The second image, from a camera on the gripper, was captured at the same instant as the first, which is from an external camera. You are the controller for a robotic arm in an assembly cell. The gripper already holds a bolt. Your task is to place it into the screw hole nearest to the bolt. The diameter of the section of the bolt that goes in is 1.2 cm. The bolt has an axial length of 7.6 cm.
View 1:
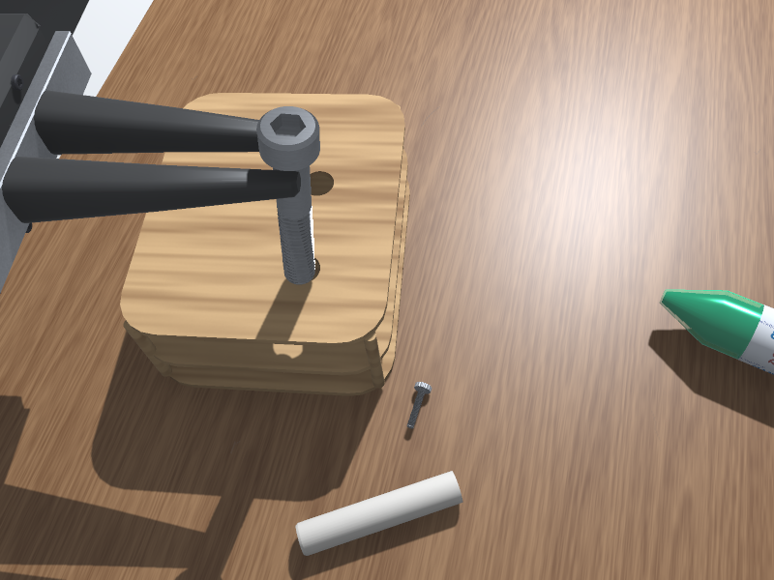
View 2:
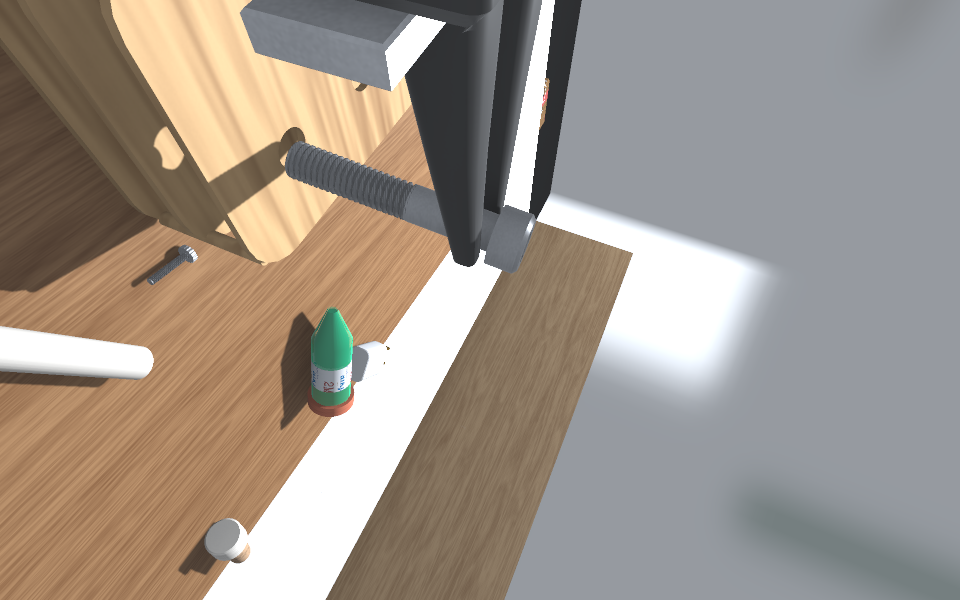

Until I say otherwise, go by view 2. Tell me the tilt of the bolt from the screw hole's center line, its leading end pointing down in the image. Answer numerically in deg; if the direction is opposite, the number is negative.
-1.6

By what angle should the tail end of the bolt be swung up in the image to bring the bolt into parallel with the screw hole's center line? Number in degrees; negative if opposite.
1.6

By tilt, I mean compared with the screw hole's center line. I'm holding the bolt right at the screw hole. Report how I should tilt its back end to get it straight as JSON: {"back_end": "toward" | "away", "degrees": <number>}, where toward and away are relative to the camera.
{"back_end": "toward", "degrees": 7.4}

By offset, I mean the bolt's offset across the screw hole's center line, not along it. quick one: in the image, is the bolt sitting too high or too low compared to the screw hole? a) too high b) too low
b

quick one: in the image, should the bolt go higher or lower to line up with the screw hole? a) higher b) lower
a

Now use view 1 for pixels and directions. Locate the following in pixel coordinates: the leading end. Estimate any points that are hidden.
(299, 272)

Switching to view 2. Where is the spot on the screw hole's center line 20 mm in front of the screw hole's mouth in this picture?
(346, 166)

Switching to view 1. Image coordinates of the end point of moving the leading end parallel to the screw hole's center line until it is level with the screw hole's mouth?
(301, 278)

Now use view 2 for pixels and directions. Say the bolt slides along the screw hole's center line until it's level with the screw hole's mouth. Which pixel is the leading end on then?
(284, 155)

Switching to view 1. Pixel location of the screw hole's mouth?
(303, 268)

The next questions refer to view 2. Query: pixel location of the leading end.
(295, 159)

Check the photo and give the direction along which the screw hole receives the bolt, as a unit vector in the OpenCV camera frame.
[-0.91, -0.35, 0.22]

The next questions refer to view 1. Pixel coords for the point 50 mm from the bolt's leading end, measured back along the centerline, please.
(292, 184)

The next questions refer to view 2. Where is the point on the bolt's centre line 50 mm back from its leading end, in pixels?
(444, 215)

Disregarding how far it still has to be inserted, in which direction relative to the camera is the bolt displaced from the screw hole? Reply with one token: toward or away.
toward

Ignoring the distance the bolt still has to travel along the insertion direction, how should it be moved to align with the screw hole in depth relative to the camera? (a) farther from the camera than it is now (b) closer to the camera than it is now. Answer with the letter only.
a

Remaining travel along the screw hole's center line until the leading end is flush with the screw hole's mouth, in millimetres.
3.9 mm

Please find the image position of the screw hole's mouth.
(292, 147)

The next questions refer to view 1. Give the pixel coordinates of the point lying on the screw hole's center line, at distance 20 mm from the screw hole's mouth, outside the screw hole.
(294, 239)
